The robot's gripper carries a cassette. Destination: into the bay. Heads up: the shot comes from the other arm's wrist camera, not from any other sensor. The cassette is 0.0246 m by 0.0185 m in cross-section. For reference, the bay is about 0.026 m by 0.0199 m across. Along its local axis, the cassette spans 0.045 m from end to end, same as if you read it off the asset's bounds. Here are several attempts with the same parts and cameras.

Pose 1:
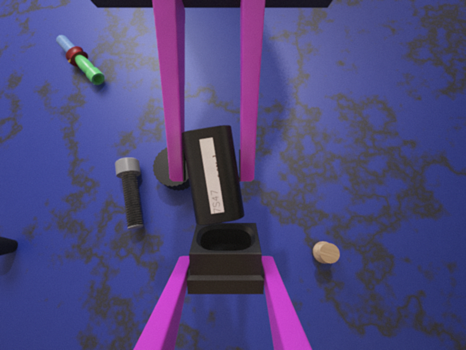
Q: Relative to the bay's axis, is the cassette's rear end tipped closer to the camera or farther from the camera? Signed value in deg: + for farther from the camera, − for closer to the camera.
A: 16
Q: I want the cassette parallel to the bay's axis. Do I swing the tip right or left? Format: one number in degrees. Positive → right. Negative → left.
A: -8
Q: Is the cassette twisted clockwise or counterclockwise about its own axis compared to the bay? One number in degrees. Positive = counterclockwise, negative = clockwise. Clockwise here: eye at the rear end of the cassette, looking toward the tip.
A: 0
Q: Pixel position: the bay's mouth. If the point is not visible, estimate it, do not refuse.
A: [225, 236]
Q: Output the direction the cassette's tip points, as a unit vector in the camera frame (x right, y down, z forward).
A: [0.15, 0.99, 0.06]
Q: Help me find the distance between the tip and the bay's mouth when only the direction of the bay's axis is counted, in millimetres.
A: 9.4 mm

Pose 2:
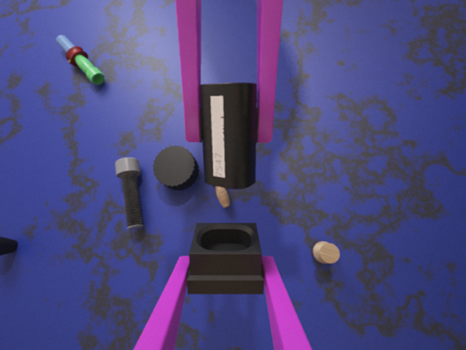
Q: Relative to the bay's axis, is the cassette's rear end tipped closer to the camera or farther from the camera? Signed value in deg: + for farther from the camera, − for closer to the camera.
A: 2
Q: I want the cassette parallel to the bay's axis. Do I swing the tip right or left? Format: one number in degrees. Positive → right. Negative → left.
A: -1
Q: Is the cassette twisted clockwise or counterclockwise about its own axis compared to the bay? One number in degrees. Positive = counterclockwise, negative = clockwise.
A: -31
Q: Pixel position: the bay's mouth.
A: [225, 236]
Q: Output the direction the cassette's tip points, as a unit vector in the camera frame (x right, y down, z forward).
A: [0.02, 0.96, 0.28]
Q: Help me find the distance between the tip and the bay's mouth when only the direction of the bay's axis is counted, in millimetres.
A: 28.6 mm
